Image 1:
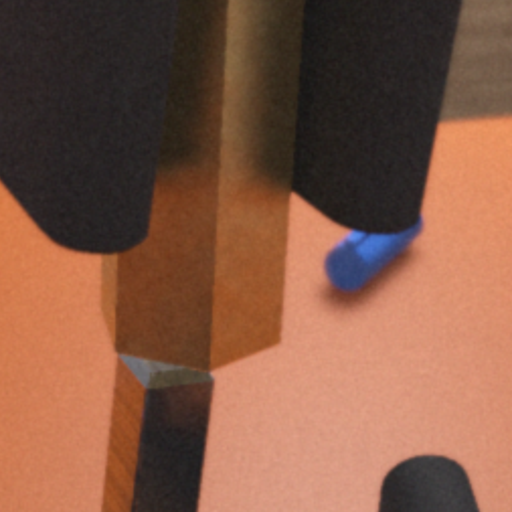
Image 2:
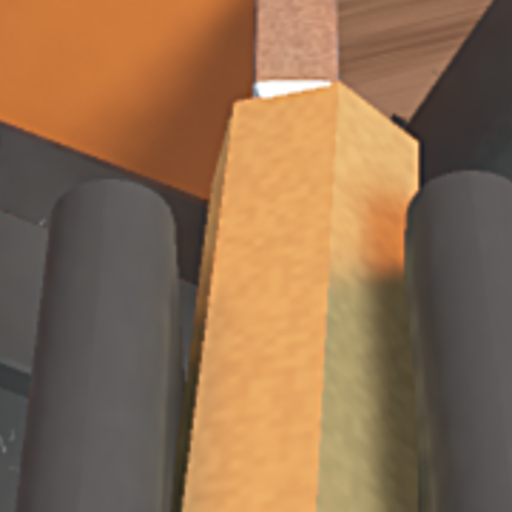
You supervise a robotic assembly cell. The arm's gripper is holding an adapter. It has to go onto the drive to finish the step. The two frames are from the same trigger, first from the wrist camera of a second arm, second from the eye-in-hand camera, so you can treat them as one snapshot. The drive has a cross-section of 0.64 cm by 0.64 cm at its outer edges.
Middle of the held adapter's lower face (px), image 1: (188, 328)
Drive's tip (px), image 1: (166, 355)
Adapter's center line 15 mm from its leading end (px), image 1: (196, 154)
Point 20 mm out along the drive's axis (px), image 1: (193, 125)
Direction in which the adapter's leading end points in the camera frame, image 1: [-0.02, 0.96, 0.29]
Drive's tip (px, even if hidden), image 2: (296, 124)
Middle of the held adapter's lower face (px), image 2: (314, 159)
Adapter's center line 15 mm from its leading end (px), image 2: (303, 320)
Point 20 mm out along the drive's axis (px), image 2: (297, 345)
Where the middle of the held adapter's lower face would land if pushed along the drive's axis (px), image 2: (313, 132)
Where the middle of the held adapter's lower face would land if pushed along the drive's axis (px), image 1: (184, 358)
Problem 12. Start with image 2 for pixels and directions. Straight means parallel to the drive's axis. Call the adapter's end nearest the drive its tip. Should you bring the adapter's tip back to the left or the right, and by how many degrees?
The left, 3°
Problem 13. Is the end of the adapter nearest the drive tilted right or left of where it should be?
right
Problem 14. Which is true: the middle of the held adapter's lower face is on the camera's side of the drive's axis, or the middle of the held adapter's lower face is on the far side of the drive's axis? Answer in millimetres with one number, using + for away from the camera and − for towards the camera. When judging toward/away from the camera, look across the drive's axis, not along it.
1
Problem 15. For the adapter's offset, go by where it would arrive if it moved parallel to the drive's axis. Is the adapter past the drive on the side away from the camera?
Yes
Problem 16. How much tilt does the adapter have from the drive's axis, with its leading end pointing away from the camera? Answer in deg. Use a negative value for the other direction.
2
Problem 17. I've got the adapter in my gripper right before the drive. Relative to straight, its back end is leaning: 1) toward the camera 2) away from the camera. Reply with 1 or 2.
1
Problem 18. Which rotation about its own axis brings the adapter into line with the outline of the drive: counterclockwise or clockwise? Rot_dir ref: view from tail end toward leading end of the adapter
Counterclockwise
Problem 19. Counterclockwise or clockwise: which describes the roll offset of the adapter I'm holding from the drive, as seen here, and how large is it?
Clockwise, 14°.
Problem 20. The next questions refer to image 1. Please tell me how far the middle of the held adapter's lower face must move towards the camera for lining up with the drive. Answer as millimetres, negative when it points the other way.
0
